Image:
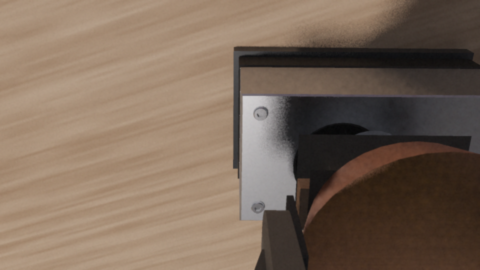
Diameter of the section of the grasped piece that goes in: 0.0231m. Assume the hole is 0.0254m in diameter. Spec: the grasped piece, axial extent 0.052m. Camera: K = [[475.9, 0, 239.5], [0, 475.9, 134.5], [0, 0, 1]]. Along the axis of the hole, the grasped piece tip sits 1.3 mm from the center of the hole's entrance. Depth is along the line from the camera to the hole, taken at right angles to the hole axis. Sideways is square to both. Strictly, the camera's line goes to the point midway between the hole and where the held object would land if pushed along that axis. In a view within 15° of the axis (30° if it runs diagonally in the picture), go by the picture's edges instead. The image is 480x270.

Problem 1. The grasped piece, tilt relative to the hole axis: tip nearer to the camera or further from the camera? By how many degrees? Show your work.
If it were straight, the grasped piece would be seen about 31° from end-on
It's seen about 28° from end-on
Its tail end leans 31 - 28 = 3° nearer to the camera, so its tip points further from the camera
Final answer: 3 degrees further
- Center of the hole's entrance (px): (339, 165)
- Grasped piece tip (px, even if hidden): (364, 160)
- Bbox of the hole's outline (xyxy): [296, 126, 382, 201]
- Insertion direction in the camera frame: [-0.01, -0.41, 0.91]
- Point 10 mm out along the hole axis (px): (346, 182)
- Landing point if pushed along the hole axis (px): (363, 158)
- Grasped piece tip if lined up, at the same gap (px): (339, 167)
